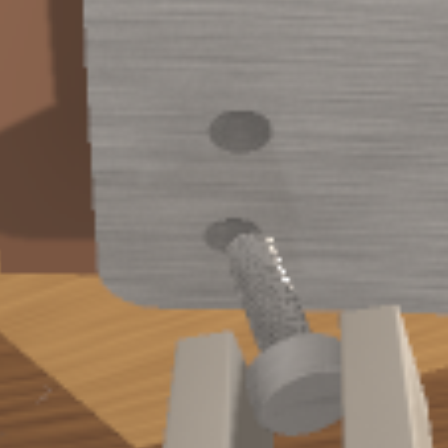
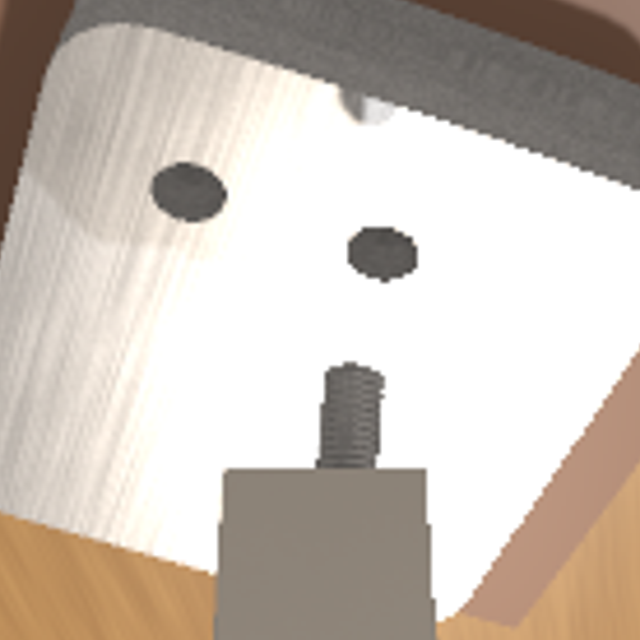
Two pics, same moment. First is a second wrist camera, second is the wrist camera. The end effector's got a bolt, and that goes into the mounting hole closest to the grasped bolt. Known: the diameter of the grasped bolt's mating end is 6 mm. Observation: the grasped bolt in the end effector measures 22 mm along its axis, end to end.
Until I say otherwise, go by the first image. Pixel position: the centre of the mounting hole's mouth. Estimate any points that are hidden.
x=240, y=131
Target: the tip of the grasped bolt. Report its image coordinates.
x=249, y=249
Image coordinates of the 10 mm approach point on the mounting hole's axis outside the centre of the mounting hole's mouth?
x=240, y=196
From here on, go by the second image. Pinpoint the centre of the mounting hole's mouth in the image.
x=382, y=254
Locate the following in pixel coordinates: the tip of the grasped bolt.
x=354, y=376
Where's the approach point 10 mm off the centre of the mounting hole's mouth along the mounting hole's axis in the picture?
x=373, y=322
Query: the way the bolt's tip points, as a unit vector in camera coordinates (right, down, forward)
[0.07, -0.93, 0.35]
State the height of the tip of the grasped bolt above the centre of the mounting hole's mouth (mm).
17 mm
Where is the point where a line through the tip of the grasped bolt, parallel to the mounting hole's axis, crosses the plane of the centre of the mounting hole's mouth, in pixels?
x=371, y=258
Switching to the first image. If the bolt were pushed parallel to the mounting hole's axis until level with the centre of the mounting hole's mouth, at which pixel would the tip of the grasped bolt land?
x=248, y=136
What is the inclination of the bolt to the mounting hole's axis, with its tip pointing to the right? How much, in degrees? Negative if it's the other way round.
-15.6
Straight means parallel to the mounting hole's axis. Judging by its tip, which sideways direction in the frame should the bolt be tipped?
Right
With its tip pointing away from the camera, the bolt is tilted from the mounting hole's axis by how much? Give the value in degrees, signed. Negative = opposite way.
5.7
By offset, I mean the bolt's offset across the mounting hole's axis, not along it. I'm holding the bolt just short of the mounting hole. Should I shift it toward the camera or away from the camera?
I should shift it toward the camera.
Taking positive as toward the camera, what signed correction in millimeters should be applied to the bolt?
+1 mm
